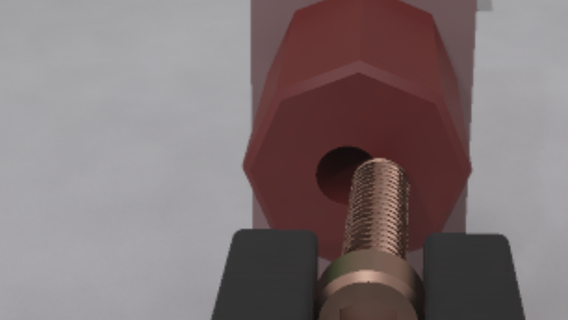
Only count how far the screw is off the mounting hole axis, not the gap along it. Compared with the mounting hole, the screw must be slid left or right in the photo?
Left
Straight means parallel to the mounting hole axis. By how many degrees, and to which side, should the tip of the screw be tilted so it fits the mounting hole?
2.0° to the left
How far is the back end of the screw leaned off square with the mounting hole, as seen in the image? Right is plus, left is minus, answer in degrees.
-2.0°
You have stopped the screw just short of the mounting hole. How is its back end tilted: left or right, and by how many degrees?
Left, 2.0°
